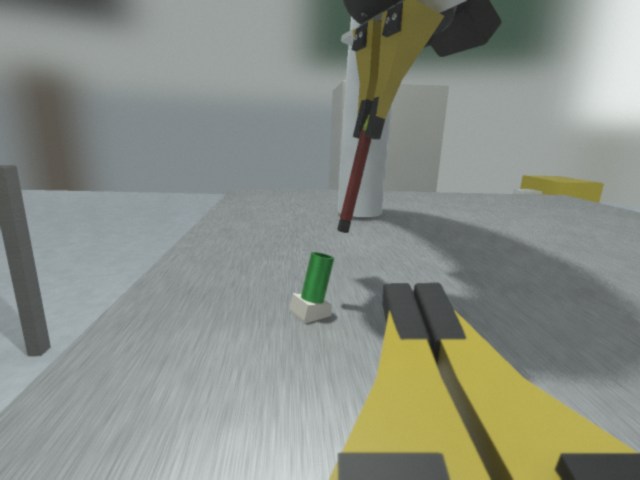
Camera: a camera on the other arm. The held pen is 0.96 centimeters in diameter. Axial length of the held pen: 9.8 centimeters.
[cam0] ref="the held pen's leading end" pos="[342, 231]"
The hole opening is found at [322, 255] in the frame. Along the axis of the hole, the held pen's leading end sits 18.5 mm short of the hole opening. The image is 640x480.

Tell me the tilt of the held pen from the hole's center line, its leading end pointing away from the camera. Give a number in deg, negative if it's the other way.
0

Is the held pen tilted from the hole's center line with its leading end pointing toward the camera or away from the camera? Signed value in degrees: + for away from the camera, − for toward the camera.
0

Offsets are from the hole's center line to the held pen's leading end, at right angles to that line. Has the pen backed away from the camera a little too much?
Yes

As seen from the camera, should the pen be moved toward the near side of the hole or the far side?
near

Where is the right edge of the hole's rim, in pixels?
[331, 257]

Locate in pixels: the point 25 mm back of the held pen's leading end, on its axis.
[350, 201]

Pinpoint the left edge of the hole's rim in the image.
[313, 253]

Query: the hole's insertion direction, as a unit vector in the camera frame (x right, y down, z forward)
[-0.23, 0.96, 0.14]

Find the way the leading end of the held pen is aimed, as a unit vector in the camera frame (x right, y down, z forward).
[-0.23, 0.96, 0.14]

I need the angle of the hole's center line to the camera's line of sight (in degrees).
80

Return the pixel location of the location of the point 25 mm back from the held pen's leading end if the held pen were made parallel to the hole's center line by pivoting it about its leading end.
[350, 201]

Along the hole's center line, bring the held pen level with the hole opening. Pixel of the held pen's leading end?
[337, 254]
